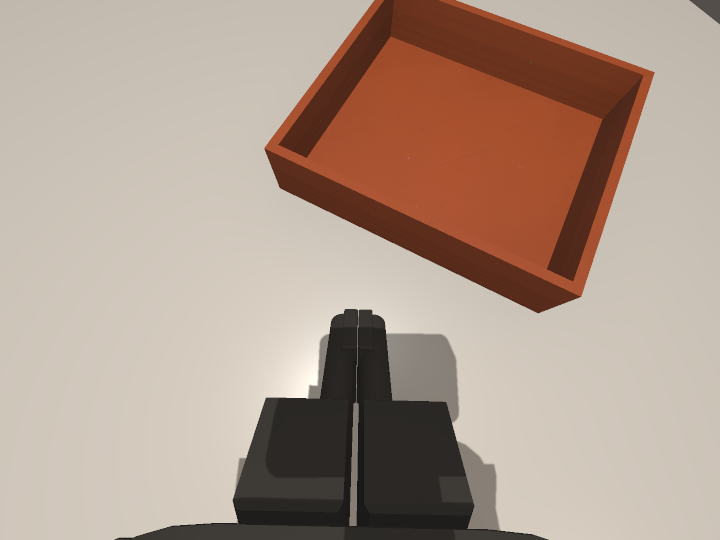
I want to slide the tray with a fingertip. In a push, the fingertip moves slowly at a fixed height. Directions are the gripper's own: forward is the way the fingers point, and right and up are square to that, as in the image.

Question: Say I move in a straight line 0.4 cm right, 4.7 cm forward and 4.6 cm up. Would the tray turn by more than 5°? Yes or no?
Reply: Yes

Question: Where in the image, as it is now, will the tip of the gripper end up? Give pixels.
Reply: [370, 180]

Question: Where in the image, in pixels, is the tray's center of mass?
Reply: [456, 140]

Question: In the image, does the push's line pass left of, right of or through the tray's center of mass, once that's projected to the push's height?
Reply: Left of it
